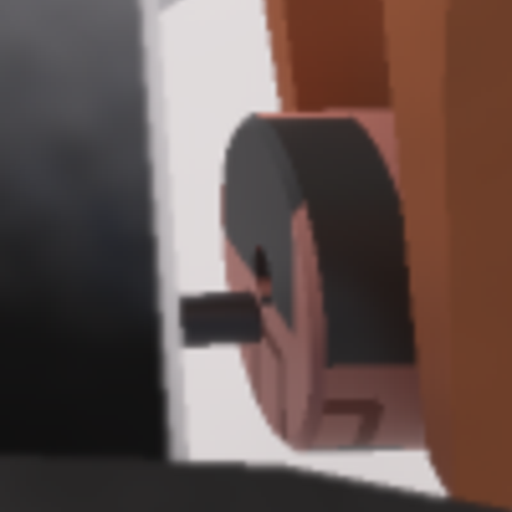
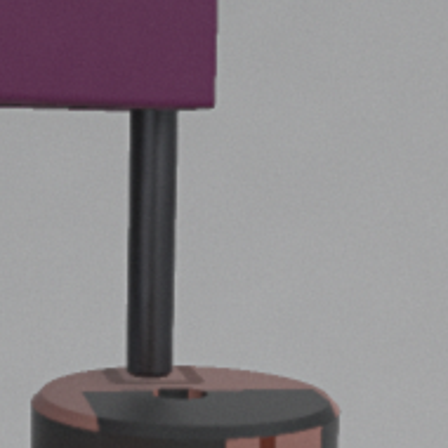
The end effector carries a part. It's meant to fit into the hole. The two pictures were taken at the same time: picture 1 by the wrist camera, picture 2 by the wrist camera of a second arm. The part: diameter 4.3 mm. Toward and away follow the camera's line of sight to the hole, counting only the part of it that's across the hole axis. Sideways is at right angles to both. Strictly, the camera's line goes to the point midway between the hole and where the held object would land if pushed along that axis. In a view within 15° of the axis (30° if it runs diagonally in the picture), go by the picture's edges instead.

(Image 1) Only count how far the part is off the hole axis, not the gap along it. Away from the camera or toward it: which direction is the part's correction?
Away from the camera.
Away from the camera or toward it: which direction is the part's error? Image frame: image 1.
Toward the camera.
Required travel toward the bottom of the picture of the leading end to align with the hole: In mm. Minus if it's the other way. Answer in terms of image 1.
-3.2
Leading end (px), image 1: [258, 316]
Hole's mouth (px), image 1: [262, 276]
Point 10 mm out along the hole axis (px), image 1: [151, 279]
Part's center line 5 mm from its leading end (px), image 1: [201, 320]
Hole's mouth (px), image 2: [180, 393]
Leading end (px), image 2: [149, 375]
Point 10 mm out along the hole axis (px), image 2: [183, 284]
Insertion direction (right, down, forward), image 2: [-0.04, 0.97, 0.24]
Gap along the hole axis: 1.2 mm
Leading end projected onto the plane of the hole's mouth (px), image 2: [148, 388]
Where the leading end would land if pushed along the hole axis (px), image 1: [271, 316]
